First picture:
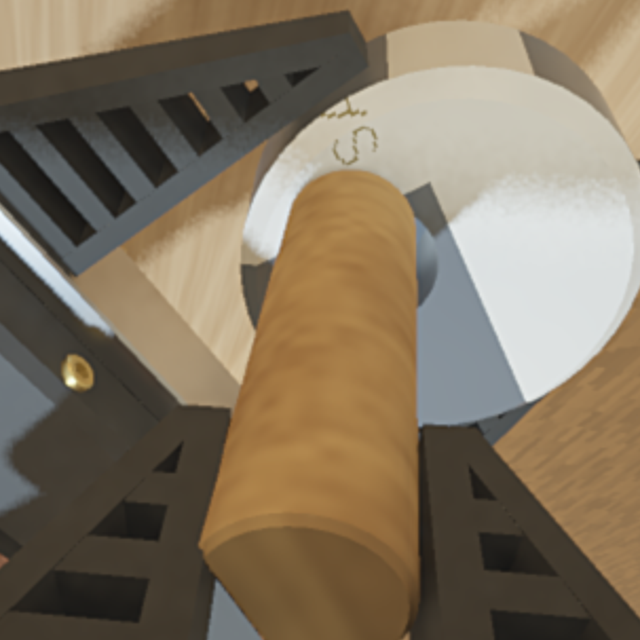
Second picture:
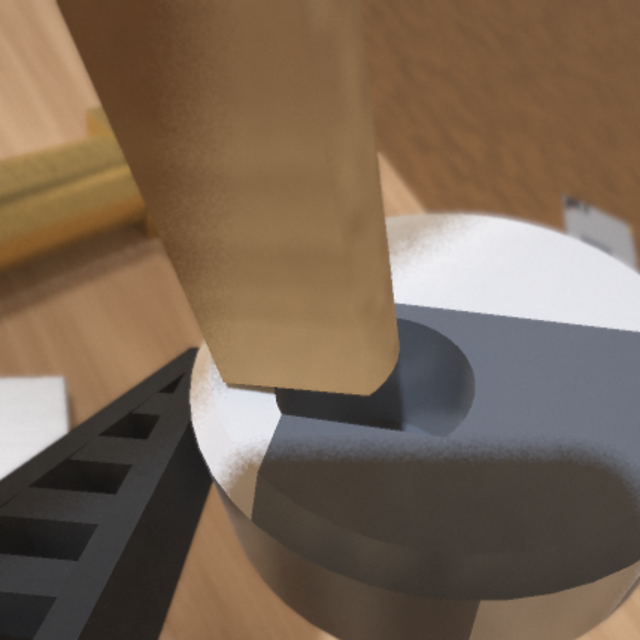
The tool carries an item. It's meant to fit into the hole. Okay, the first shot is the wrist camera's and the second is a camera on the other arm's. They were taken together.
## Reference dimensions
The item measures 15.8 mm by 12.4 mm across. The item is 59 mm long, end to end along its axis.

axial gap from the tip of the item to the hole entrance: 1.1 mm
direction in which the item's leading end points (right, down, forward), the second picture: [0.09, 0.64, 0.76]
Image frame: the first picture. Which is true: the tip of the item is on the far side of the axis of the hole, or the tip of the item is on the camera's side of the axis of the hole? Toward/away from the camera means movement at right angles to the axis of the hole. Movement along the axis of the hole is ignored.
camera's side
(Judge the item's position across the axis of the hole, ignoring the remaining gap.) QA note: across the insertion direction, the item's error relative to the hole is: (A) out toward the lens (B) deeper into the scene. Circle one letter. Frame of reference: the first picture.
A
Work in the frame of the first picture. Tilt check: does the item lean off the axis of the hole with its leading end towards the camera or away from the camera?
away
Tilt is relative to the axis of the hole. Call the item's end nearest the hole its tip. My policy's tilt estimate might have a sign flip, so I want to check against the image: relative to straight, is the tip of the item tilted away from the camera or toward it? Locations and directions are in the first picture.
The tip is tilted away from the camera.
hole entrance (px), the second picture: [375, 379]
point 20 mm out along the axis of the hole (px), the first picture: [365, 369]
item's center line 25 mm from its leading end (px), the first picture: [334, 343]
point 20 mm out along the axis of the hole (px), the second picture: [368, 148]
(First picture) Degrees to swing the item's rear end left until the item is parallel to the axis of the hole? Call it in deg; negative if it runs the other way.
-2
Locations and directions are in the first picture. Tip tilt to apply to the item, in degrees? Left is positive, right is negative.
+2°
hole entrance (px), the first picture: [365, 270]
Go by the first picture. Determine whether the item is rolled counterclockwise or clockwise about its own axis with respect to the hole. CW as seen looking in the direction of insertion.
clockwise
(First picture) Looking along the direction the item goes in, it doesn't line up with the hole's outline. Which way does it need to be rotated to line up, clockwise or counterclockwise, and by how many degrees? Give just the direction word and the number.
counterclockwise 2
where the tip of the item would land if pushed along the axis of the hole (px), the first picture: [349, 230]
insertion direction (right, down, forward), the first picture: [0.09, -0.74, 0.67]
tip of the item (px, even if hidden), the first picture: [348, 234]
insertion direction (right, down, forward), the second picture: [-0.01, 0.63, 0.78]
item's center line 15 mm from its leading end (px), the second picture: [267, 194]
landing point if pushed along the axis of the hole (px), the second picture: [313, 367]
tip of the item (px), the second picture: [311, 358]
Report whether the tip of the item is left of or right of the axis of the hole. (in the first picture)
left
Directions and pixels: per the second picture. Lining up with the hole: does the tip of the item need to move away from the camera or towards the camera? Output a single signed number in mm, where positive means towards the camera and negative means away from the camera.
2.2
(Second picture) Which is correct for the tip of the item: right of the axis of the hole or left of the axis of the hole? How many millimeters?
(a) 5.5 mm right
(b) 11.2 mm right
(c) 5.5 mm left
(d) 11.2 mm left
c
